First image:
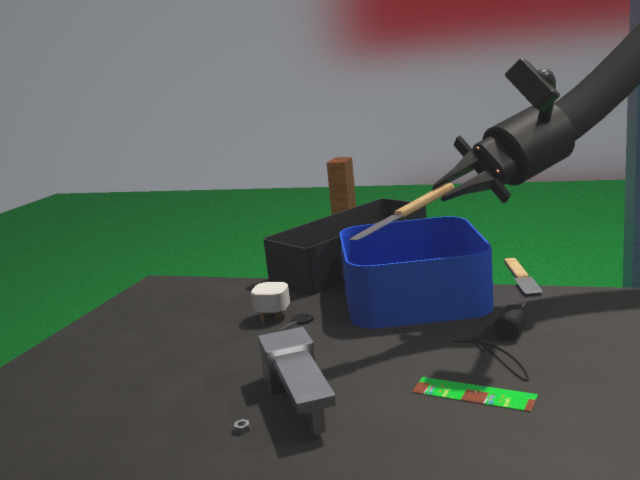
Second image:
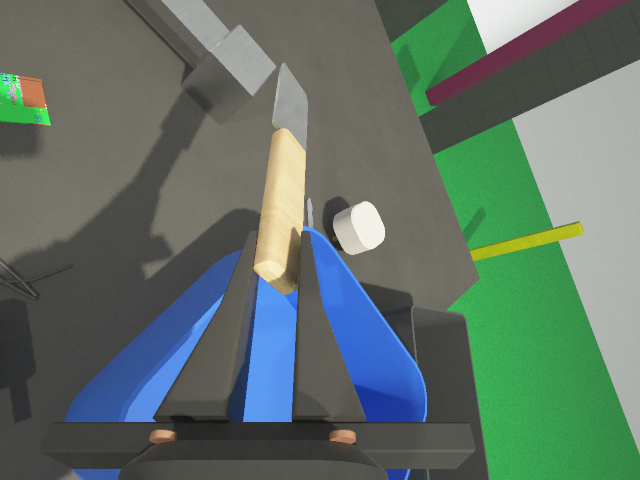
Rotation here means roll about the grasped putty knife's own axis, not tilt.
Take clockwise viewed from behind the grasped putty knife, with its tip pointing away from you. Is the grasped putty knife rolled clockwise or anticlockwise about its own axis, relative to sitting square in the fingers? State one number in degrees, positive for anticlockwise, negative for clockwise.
+31
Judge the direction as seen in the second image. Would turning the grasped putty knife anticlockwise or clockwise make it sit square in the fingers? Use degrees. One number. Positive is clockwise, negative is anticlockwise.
+31
